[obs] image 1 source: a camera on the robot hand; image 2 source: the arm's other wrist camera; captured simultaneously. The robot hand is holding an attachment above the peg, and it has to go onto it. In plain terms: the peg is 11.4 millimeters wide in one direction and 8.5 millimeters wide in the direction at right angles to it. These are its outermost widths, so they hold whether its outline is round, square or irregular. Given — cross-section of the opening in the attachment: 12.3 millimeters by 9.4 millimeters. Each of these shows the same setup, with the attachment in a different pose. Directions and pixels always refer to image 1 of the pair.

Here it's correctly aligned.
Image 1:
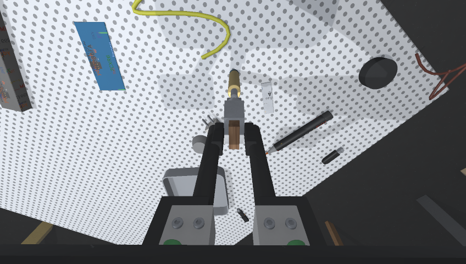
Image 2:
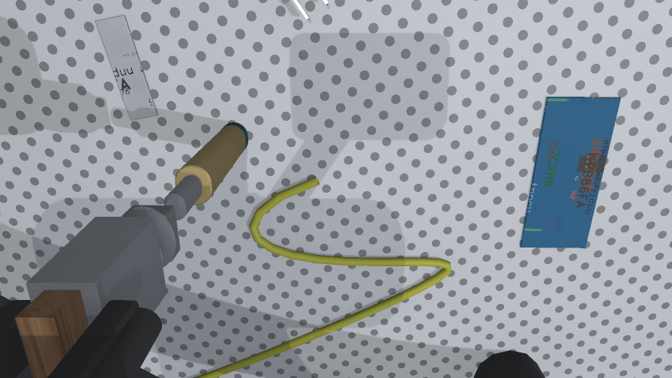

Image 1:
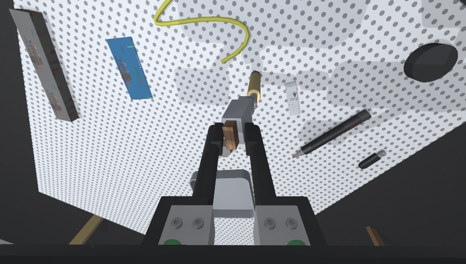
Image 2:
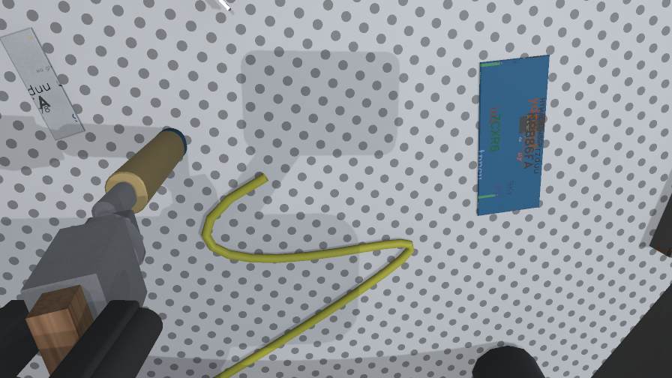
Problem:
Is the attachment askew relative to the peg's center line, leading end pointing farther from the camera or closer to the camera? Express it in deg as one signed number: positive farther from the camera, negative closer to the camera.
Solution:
-2.0
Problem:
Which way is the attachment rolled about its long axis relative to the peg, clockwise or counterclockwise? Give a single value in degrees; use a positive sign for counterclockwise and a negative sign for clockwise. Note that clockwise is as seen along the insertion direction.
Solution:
1.1
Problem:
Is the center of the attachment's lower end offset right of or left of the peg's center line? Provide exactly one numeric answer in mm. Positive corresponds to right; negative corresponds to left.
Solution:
-6
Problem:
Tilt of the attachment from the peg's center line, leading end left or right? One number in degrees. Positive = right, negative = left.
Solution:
8.0
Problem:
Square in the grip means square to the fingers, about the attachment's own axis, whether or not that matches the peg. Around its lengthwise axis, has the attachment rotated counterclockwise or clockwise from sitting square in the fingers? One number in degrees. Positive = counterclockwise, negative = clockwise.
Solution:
7.4
